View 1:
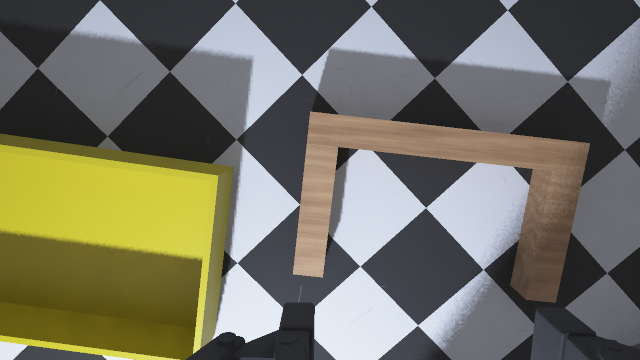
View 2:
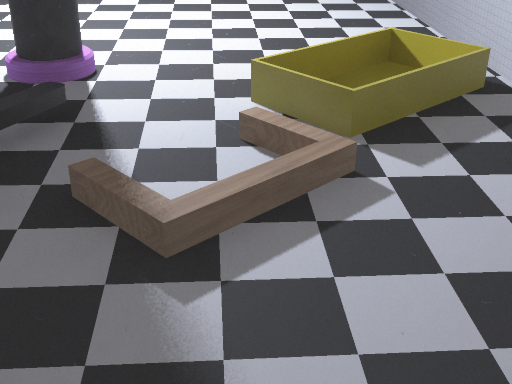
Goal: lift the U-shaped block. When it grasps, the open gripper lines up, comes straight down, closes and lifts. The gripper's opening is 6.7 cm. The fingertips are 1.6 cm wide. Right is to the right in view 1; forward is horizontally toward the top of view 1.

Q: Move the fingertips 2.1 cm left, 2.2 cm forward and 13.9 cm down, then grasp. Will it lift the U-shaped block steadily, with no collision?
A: Yes

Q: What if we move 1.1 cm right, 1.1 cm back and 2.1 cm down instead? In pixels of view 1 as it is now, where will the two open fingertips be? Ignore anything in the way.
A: (346, 329) and (531, 332)

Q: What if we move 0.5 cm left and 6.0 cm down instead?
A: (305, 261) and (453, 264)
